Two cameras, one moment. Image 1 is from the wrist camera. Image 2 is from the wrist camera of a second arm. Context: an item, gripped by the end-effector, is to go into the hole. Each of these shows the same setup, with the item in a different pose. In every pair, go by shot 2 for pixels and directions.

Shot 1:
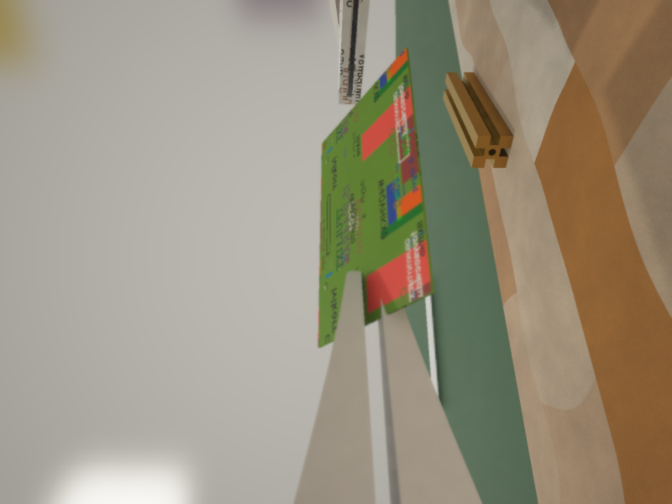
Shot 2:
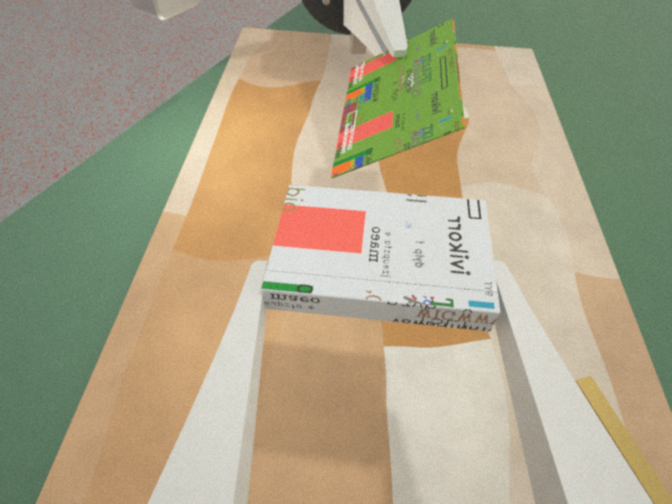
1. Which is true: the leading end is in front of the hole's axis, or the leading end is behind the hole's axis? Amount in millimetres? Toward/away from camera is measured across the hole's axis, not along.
behind, 2 mm

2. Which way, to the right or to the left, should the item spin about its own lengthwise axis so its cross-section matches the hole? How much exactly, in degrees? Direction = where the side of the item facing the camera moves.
right, 30.5°

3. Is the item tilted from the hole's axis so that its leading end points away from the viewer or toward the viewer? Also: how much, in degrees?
0.0°

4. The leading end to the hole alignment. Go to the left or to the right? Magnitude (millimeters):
left, 2 mm

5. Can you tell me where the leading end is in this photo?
(393, 154)

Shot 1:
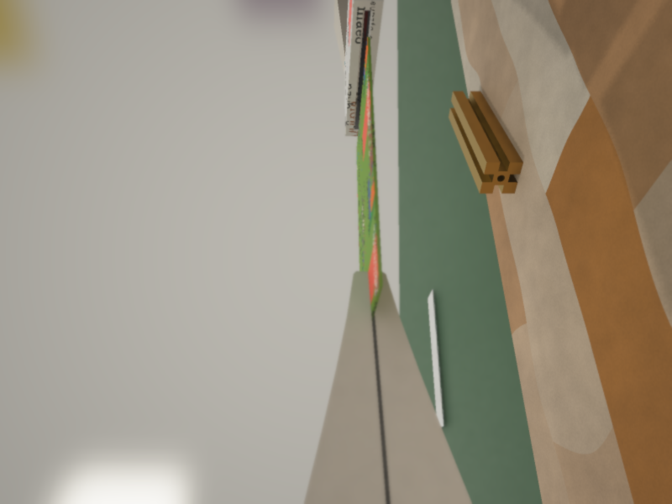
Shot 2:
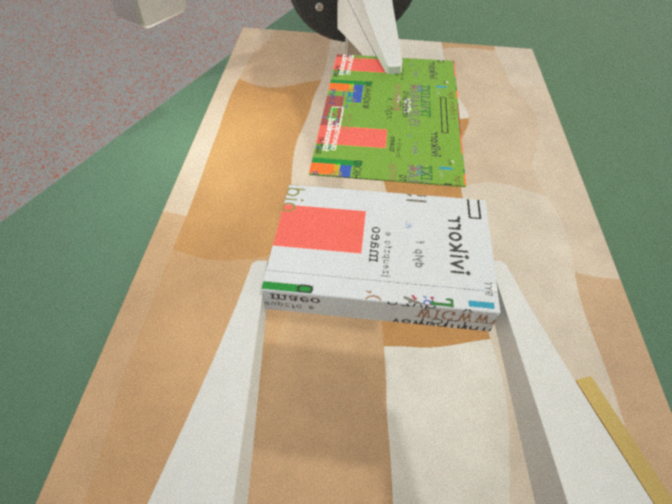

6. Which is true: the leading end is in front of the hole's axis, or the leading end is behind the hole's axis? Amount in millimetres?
0 mm

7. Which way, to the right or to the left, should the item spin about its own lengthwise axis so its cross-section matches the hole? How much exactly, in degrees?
0.0°

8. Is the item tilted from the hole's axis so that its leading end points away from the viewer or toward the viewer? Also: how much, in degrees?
0.0°

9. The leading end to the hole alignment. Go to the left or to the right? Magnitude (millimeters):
0 mm

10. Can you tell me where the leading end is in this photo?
(386, 180)

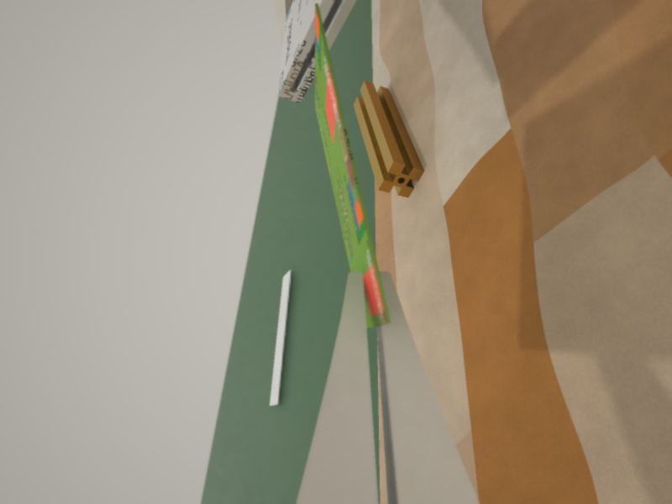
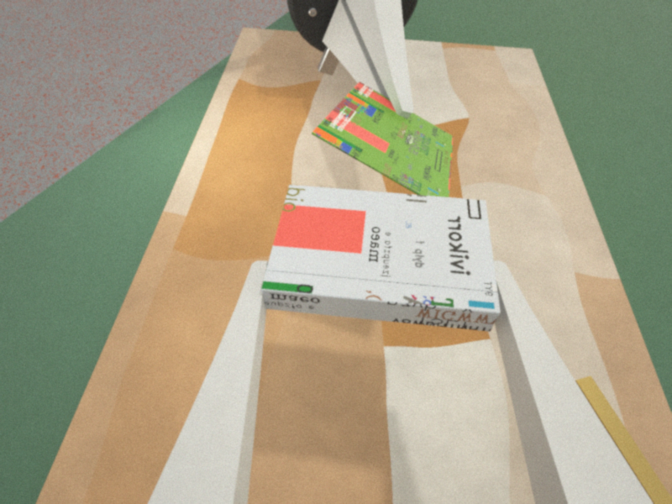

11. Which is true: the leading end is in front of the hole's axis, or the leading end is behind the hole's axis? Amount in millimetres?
in front, 2 mm

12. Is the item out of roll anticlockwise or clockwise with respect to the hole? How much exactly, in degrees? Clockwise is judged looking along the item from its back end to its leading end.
anticlockwise, 23.1°

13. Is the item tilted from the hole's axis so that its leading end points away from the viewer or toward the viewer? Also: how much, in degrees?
toward, 18.2°

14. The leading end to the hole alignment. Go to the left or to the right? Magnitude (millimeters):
right, 2 mm

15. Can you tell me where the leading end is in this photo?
(380, 172)

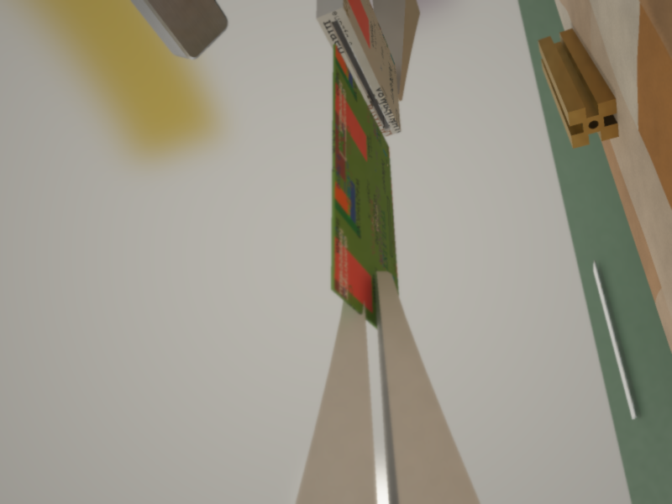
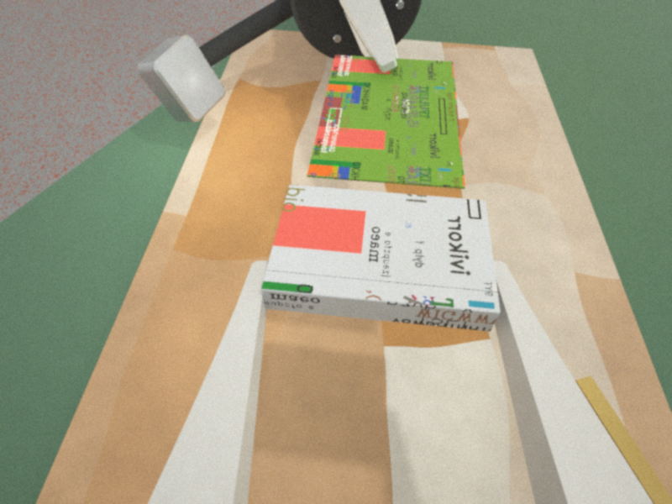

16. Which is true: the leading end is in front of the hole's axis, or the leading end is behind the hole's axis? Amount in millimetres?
0 mm

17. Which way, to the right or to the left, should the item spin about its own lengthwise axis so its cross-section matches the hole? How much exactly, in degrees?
0.0°

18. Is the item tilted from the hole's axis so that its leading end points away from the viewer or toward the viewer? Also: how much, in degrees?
0.0°

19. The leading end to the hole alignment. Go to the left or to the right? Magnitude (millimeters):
0 mm

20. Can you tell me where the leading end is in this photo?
(384, 182)
